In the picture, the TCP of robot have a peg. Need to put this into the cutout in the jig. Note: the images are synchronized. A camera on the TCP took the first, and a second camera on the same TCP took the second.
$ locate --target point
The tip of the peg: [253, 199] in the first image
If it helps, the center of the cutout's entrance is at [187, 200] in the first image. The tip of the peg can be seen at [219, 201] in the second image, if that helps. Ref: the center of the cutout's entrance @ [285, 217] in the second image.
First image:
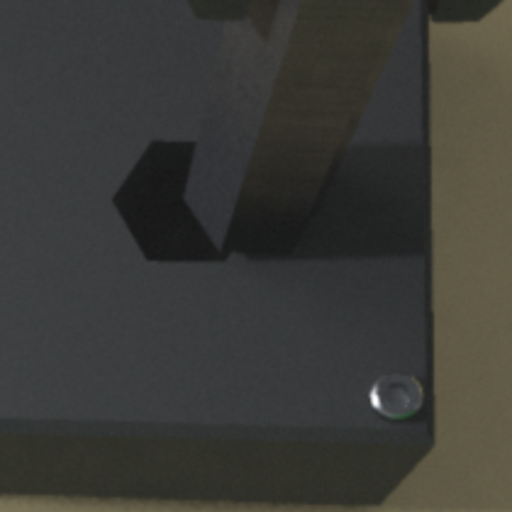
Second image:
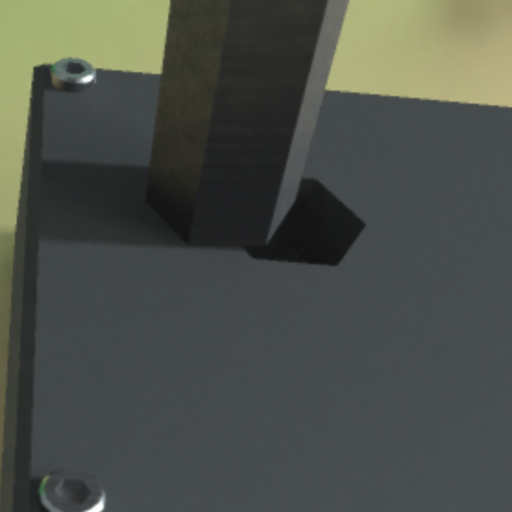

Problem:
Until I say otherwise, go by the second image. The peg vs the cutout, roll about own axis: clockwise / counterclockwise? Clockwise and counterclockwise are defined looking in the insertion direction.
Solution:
counterclockwise

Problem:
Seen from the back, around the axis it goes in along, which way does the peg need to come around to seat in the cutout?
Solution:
Clockwise

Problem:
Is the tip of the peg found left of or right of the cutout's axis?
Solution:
left

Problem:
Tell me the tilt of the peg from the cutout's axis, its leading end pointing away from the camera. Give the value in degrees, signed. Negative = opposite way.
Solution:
5.7

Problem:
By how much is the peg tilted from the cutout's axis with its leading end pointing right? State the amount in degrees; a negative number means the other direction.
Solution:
3.6

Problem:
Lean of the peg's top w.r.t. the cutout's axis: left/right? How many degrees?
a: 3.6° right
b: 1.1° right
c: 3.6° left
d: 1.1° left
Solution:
c
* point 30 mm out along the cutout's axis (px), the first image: [205, 47]
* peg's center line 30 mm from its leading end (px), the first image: [314, 25]
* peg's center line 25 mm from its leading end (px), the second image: [257, 12]
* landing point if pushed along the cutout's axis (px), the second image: [217, 208]
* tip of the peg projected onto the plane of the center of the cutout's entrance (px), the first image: [252, 204]
